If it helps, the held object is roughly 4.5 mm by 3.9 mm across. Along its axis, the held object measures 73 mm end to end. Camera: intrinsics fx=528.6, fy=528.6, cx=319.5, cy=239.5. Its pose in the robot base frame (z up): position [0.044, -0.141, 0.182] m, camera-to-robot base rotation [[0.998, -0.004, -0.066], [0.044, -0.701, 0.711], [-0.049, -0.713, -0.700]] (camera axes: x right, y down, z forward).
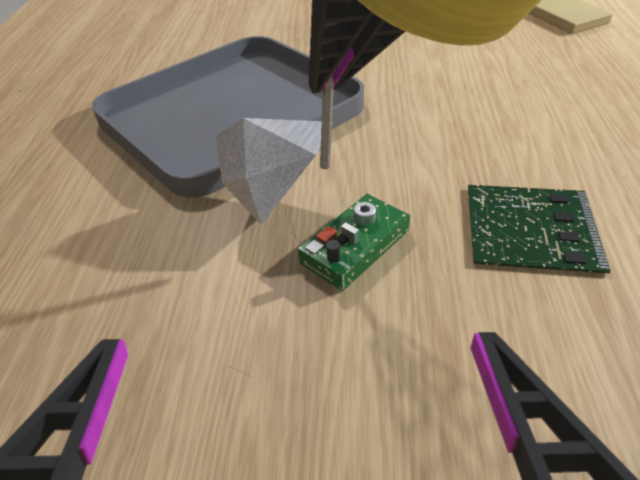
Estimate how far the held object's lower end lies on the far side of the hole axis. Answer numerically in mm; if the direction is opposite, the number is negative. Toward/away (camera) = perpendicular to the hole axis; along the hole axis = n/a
2.7

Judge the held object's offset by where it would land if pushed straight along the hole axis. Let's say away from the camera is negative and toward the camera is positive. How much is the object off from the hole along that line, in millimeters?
-2.7 mm

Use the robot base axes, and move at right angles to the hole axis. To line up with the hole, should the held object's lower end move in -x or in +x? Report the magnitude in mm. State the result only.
+x, 17.9 mm

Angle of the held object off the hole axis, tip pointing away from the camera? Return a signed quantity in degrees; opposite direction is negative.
-11

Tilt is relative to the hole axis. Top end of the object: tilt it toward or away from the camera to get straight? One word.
toward

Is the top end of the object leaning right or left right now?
Right

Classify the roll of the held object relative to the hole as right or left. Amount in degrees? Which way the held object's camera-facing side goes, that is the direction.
Can't tell exactly from this view: probably between 26° left and 11° right. A closer look or another angle would help.

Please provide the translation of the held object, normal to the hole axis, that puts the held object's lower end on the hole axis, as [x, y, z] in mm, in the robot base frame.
[17.9, -2.3, 0.0]

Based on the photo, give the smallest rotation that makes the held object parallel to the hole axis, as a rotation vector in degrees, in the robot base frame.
[11, -4, 0]

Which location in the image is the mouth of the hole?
(364, 208)

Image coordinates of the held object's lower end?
(324, 167)

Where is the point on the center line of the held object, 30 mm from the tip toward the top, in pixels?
(327, 102)

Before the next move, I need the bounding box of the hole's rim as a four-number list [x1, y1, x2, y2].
[359, 205, 369, 212]

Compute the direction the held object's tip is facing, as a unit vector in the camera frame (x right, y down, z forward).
[-0.03, 0.83, 0.56]

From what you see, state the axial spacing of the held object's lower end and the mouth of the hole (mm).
22.4 mm

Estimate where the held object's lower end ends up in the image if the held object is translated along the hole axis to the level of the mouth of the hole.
(326, 205)
